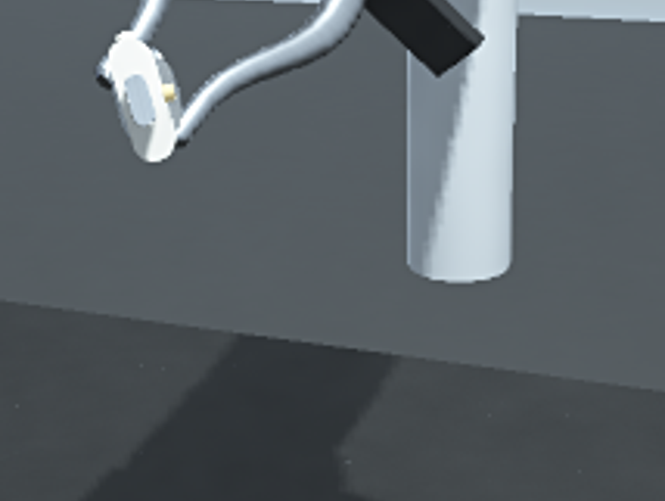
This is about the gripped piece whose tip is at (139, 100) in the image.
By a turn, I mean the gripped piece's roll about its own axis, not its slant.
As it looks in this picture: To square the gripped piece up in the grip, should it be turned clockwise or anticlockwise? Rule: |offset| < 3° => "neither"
anticlockwise

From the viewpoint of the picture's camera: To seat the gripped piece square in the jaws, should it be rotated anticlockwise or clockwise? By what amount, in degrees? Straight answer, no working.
anticlockwise, 31°

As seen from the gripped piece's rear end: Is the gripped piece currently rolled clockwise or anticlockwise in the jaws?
anticlockwise

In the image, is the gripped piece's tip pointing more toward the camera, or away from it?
toward
